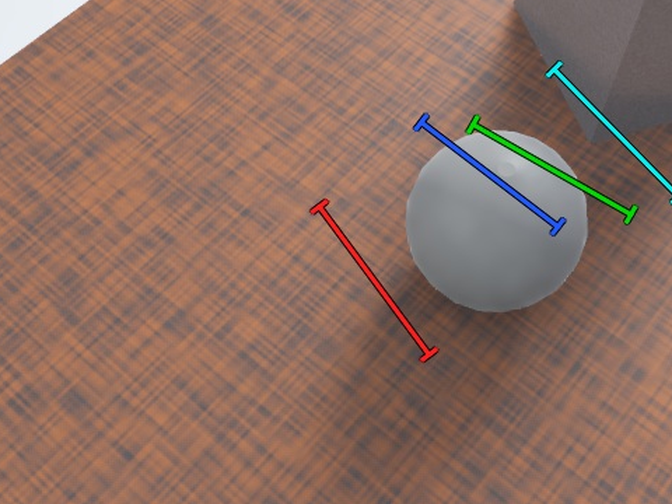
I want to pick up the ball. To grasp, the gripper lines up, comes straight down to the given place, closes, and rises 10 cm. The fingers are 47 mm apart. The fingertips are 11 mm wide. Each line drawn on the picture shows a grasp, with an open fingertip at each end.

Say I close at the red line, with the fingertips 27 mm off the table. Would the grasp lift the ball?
No.
